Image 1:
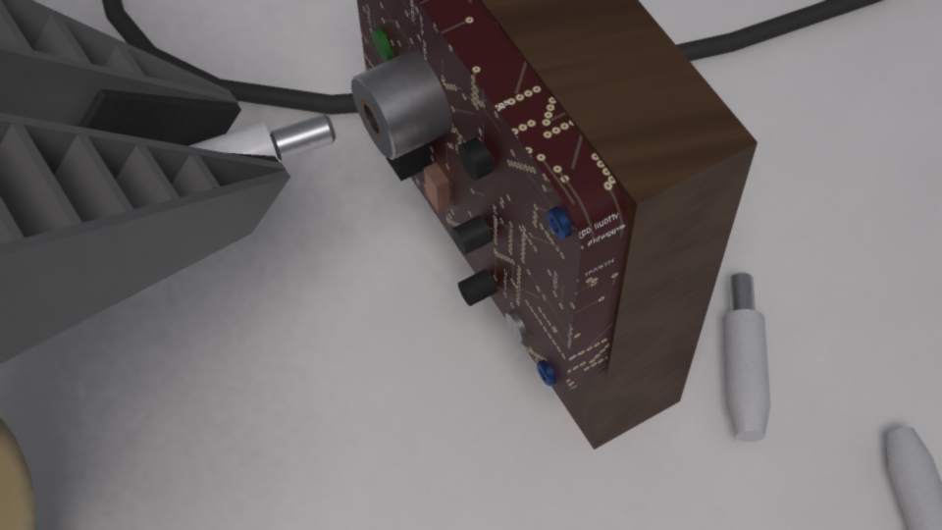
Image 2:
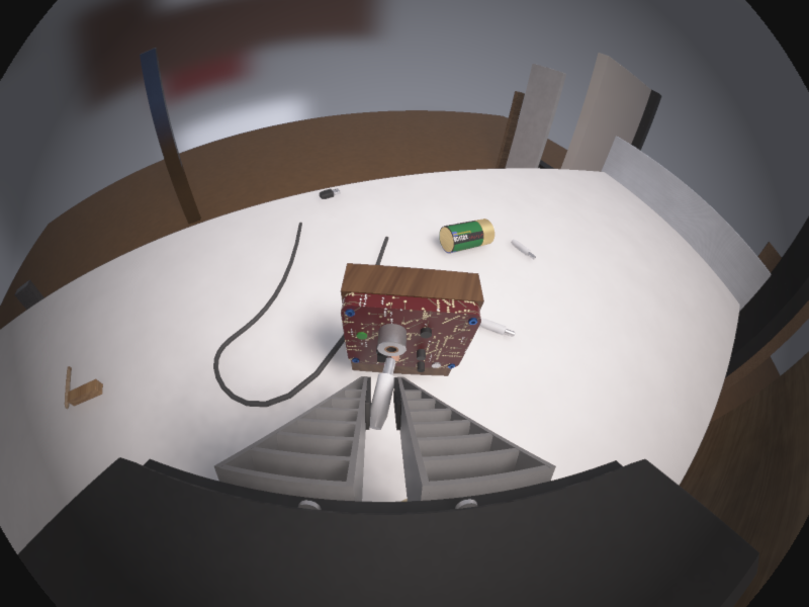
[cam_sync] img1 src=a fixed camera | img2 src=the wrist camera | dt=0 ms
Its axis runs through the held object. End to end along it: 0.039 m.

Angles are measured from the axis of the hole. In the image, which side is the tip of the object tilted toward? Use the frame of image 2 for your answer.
Right
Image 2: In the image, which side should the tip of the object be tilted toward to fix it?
Left
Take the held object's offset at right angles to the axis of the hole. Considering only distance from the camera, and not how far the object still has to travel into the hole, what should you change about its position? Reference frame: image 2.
Move it farther from the camera
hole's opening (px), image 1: (371, 119)
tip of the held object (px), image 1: (332, 127)
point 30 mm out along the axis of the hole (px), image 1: (218, 190)
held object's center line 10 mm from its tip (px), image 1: (277, 145)
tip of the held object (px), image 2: (391, 359)
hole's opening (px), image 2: (391, 349)
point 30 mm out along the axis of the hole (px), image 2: (388, 399)
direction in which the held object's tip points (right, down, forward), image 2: [0.18, -0.76, 0.63]
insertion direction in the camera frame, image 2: [0.03, -0.77, 0.63]
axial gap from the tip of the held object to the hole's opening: 8 mm
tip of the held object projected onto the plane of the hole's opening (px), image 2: (391, 347)
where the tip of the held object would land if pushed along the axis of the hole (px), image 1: (370, 109)
